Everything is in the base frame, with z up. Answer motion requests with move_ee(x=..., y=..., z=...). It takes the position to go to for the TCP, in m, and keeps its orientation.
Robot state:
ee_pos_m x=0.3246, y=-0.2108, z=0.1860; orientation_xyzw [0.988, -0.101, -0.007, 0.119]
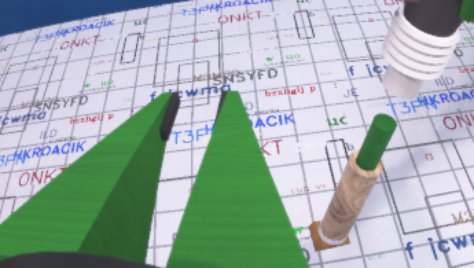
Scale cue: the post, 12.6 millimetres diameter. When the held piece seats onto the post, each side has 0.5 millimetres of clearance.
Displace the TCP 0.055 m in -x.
move_ee(x=0.2696, y=-0.2108, z=0.1860)
